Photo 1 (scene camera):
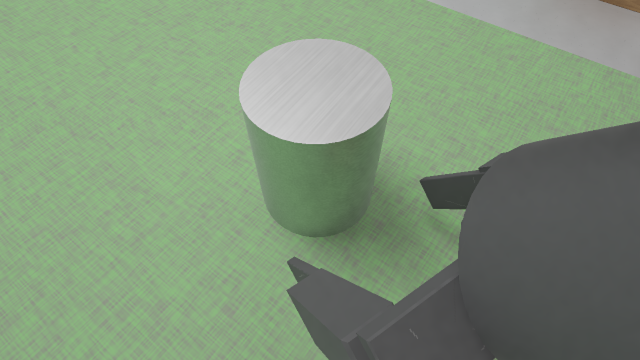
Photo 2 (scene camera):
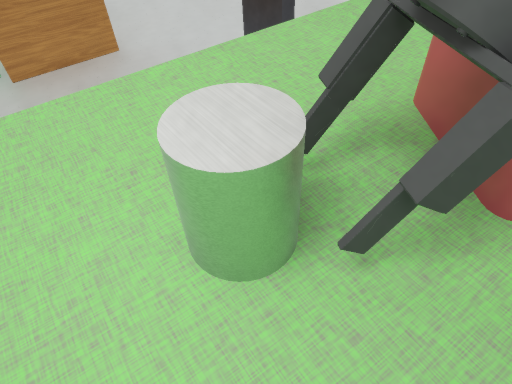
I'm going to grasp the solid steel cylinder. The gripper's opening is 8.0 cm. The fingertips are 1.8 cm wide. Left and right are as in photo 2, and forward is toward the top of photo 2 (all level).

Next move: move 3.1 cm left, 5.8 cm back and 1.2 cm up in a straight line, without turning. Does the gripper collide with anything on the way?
Yes
